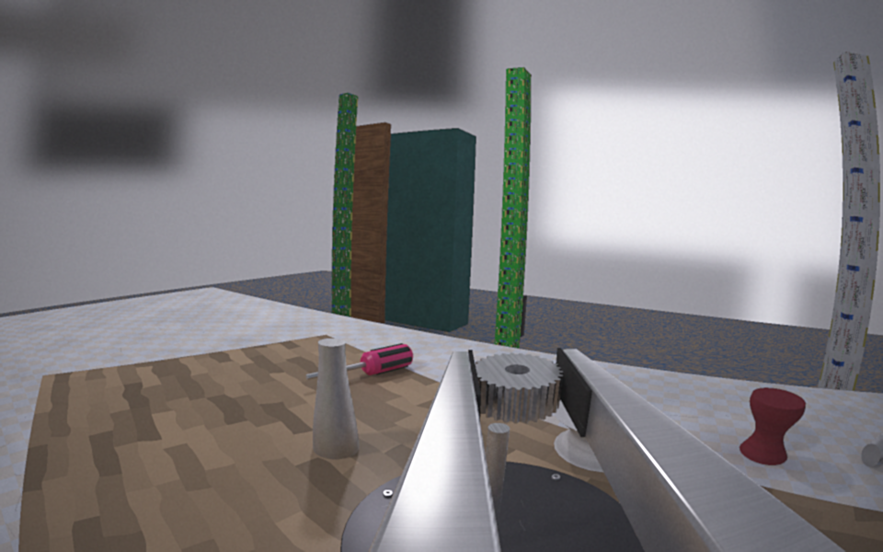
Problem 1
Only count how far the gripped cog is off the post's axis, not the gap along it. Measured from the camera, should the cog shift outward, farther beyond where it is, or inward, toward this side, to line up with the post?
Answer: Outward

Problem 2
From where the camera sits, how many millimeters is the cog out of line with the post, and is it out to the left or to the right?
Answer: 4.4 mm, to the right

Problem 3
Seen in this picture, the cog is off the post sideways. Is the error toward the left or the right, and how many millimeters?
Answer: Toward the right, 4.4 mm

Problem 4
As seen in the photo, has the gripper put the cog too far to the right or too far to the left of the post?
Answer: It has put it too far to the right.

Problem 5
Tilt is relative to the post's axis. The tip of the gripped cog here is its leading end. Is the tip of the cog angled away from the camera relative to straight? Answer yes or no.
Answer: yes
